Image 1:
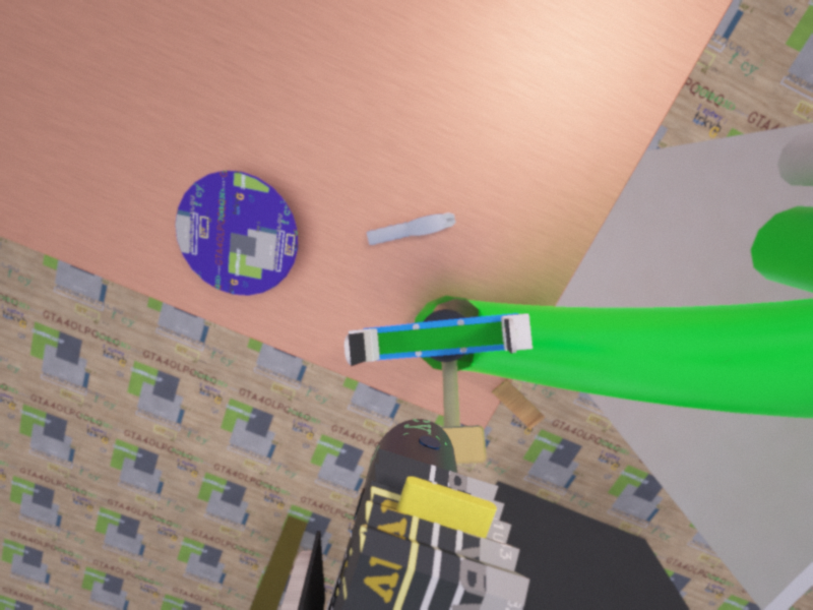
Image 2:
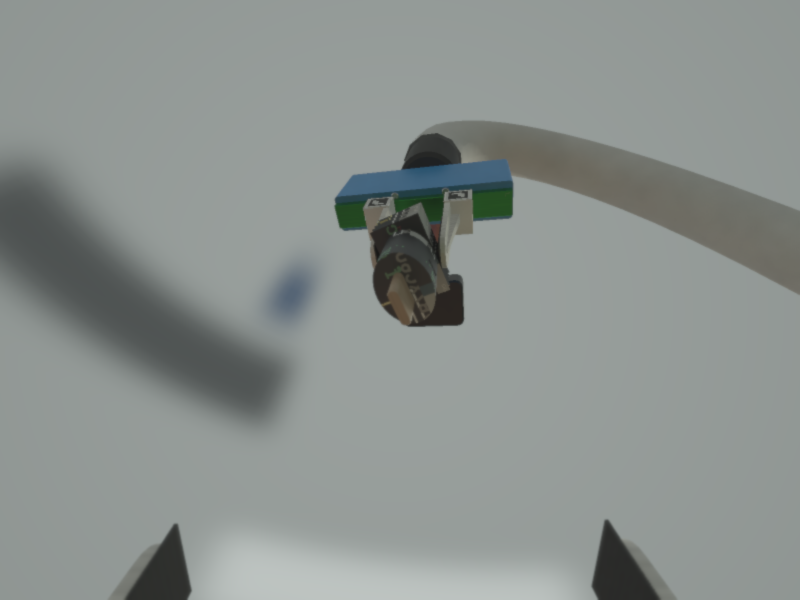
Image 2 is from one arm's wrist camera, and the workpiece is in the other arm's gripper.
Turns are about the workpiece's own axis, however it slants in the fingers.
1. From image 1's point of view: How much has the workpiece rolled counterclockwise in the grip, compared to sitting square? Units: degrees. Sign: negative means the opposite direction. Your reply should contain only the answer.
-17

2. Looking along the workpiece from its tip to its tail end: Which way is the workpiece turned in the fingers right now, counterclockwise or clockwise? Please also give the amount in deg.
17° counterclockwise

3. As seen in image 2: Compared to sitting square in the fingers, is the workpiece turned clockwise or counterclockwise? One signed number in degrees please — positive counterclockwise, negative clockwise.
17
